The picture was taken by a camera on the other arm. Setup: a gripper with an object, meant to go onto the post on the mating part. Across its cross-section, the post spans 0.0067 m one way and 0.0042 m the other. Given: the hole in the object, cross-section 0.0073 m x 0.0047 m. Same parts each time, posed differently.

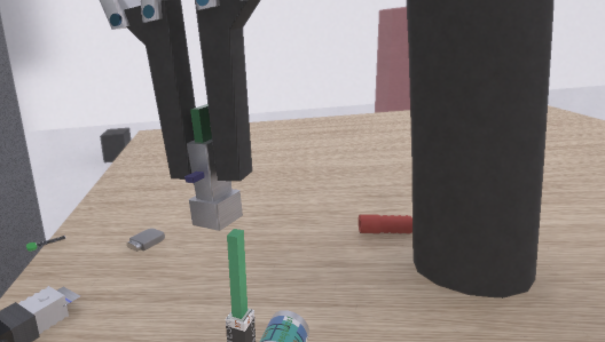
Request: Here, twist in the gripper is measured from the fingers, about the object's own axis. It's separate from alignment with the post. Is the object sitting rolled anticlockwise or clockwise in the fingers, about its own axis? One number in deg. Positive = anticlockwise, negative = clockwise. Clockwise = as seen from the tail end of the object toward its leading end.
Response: -10
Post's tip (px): (235, 232)

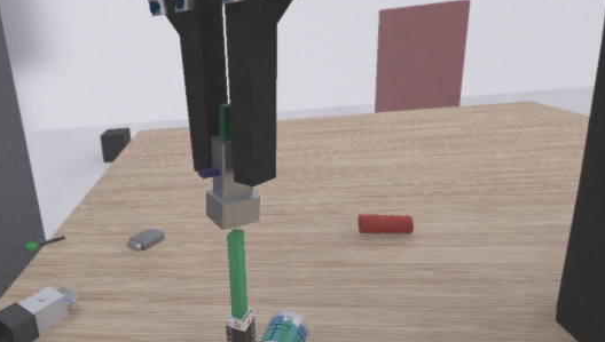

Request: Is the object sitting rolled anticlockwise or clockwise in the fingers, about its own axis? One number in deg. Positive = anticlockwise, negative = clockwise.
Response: -16
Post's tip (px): (235, 232)
